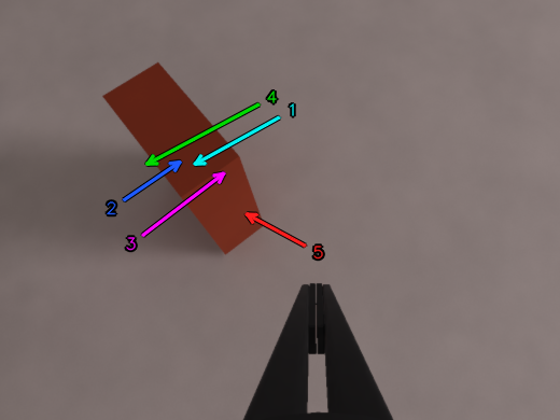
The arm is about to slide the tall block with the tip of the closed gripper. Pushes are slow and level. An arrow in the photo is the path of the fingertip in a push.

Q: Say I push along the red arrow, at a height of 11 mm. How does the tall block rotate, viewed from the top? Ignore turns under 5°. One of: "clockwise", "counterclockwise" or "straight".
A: straight

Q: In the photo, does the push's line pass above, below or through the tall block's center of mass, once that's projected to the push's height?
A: Through it

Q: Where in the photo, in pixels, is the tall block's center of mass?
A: (196, 171)

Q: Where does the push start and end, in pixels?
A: From (304, 245) to (247, 214)
